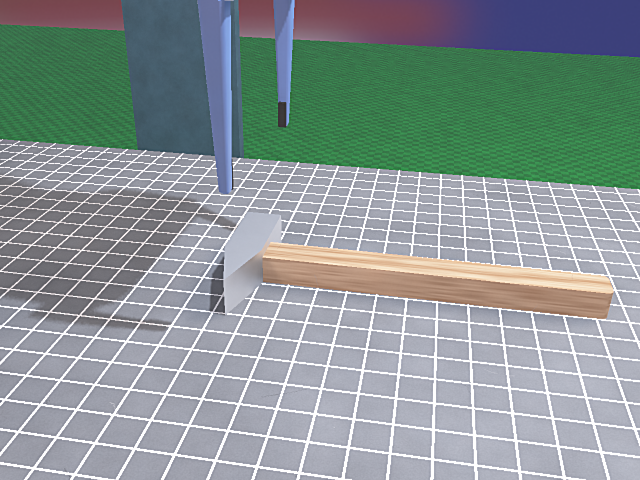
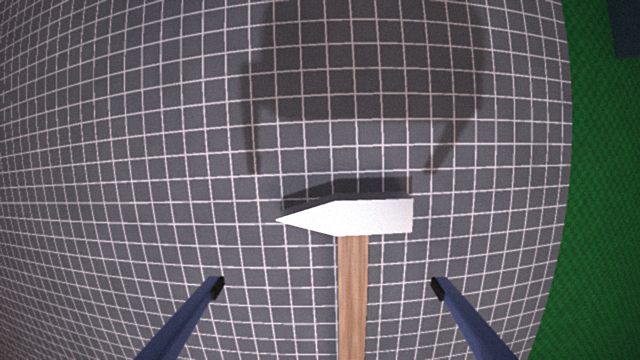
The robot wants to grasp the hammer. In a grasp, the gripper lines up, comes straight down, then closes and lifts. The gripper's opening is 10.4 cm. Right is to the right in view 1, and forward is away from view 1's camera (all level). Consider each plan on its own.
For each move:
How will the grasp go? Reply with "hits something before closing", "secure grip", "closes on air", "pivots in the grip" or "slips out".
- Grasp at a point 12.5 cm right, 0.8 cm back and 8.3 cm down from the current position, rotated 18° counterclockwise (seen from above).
pivots in the grip
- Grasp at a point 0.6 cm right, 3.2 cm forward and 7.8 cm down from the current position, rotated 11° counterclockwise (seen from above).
secure grip
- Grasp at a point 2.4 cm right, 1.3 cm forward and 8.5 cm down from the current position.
secure grip
